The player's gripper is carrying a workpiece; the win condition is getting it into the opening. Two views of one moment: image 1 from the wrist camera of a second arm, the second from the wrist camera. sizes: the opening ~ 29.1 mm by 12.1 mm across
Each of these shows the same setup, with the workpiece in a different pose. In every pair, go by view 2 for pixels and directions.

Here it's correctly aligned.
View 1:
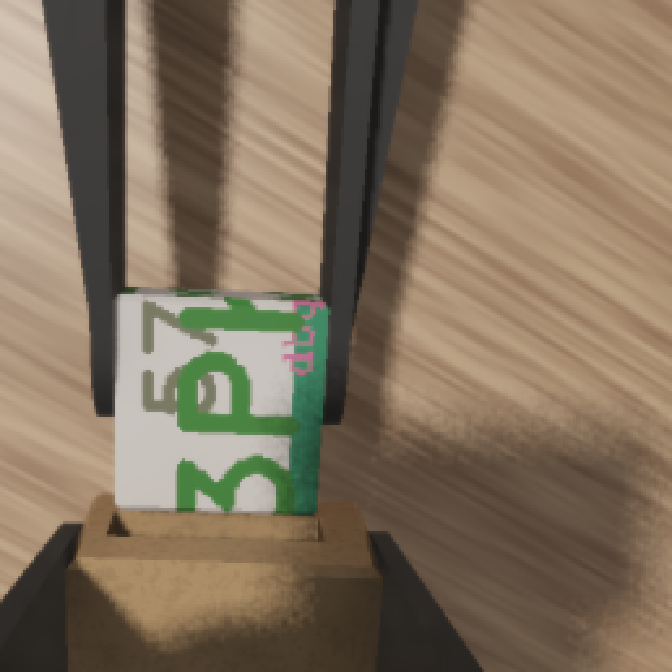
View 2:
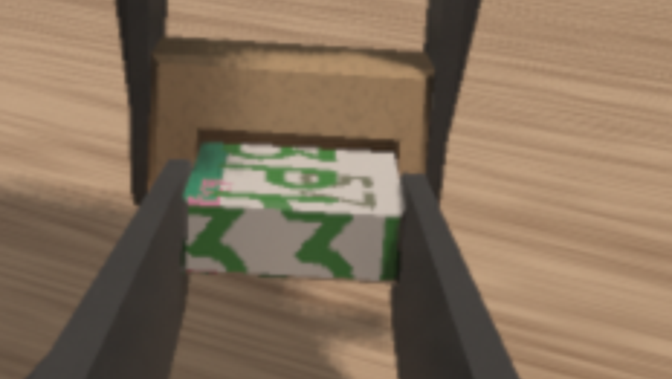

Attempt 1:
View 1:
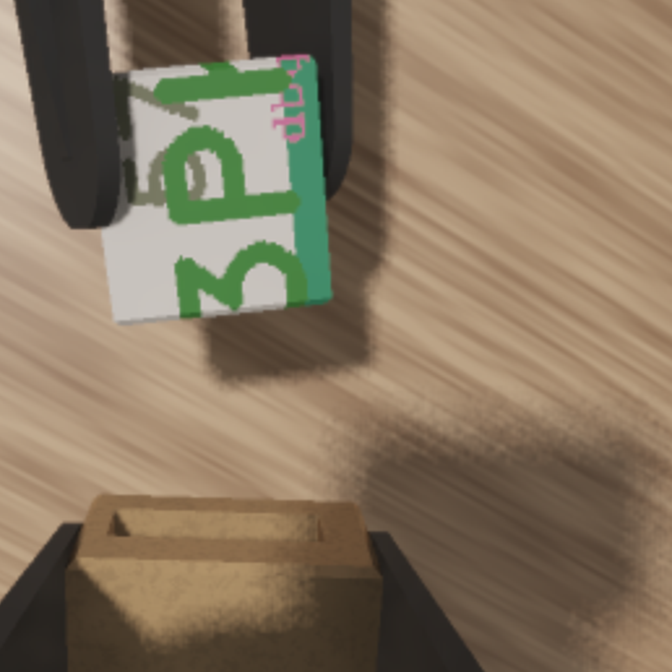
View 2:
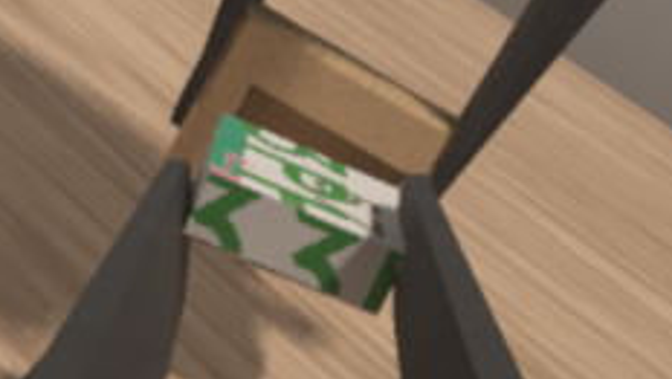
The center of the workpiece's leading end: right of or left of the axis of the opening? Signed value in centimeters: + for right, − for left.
0.1

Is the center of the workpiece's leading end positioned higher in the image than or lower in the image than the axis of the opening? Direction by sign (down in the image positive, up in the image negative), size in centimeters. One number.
-0.2

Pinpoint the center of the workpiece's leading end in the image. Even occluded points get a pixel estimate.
(297, 180)

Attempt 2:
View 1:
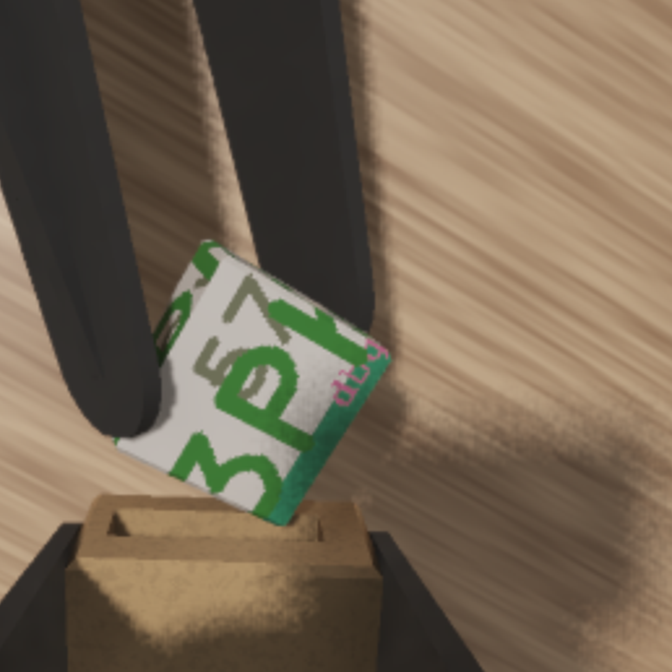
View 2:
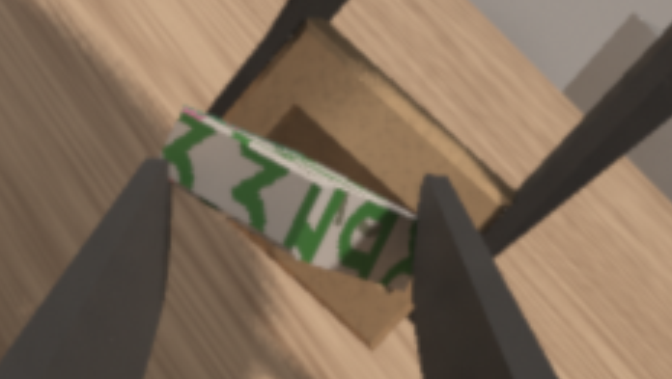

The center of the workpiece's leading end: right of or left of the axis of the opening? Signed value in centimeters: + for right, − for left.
0.3

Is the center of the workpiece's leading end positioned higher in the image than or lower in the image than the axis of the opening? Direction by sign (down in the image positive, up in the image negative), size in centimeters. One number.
0.2

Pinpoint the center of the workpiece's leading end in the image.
(351, 220)

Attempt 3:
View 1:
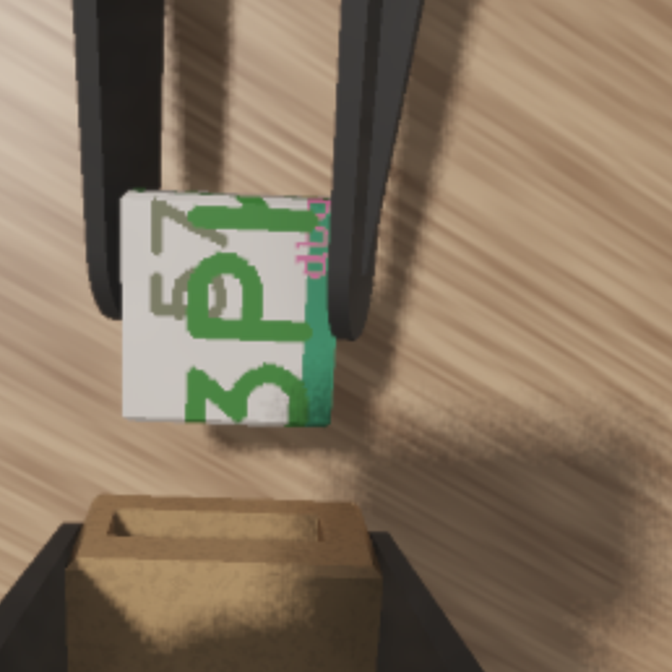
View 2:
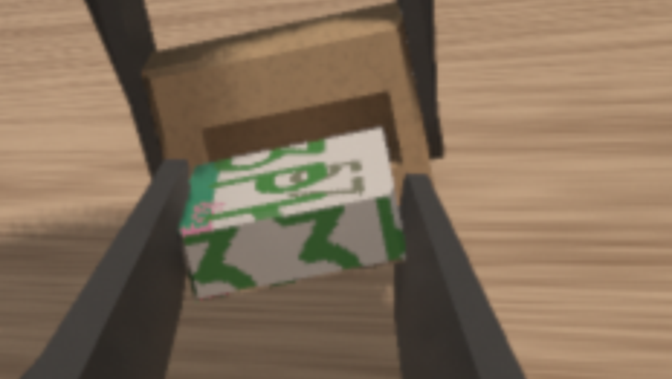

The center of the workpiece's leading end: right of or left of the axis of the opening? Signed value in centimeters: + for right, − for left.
-0.1

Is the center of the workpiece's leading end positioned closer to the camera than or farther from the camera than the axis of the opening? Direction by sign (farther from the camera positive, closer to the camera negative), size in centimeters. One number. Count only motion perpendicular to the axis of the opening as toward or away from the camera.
0.0

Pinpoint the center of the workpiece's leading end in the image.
(295, 178)

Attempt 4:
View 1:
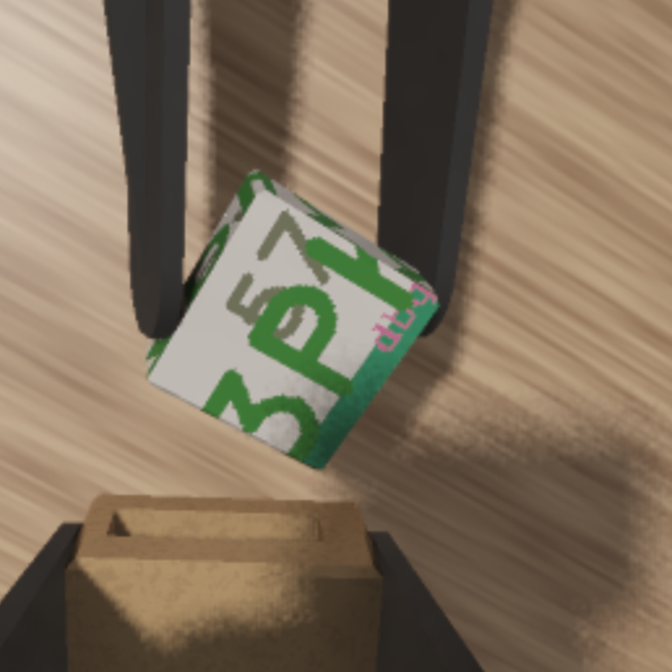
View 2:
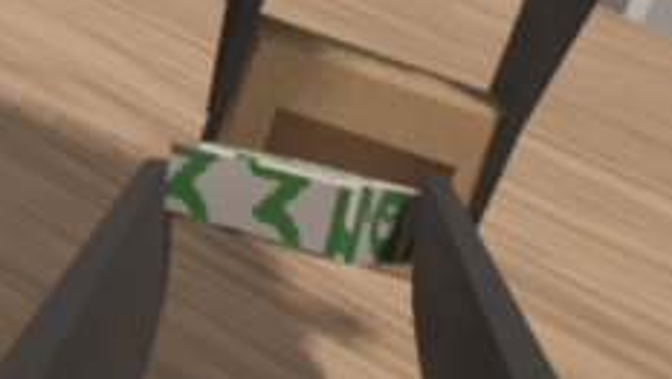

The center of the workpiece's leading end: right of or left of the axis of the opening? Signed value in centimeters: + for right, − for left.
-0.2

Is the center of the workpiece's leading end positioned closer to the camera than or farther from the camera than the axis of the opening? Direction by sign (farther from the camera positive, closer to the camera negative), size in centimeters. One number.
0.1

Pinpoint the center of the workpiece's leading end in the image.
(342, 207)
